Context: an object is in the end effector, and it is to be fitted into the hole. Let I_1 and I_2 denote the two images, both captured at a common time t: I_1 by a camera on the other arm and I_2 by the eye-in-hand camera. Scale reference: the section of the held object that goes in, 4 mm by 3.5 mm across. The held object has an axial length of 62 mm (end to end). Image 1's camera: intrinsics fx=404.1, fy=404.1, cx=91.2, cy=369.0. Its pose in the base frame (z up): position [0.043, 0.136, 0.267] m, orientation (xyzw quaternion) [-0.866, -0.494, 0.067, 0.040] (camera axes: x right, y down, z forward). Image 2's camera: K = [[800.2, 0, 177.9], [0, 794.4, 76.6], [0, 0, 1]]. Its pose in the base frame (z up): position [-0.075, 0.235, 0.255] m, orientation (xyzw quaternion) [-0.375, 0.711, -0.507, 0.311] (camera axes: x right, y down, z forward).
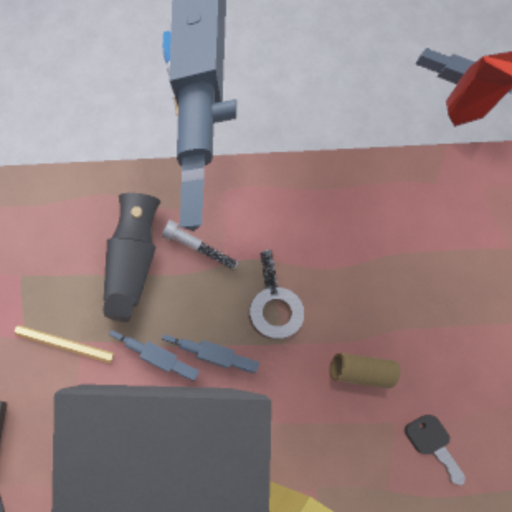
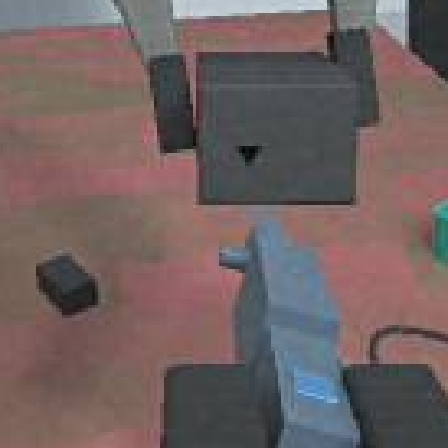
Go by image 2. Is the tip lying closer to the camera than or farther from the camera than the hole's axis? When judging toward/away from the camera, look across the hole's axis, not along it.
Farther
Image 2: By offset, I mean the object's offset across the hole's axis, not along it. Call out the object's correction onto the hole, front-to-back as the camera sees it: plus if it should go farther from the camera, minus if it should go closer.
-3 mm
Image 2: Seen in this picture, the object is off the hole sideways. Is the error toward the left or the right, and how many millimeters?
Toward the left, 1 mm
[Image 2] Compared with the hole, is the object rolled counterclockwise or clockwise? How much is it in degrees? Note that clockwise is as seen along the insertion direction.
Unclear from this view: somewhere between 39° clockwise and 0°. I'd look again from closer, or from another side.
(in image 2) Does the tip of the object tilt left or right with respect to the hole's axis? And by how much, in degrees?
1° right
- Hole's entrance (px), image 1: [189, 388]
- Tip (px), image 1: [191, 228]
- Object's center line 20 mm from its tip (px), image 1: [196, 119]
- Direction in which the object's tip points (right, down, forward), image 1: [-0.04, 1.00, 0.00]
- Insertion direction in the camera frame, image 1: [-0.02, 1.00, 0.00]
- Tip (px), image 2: [260, 217]
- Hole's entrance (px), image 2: [248, 154]
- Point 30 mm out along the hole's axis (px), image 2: [262, 202]
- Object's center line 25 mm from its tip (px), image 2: [273, 281]
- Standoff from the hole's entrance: 30 mm
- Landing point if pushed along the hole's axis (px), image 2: [247, 167]
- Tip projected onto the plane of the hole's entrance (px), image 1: [188, 388]
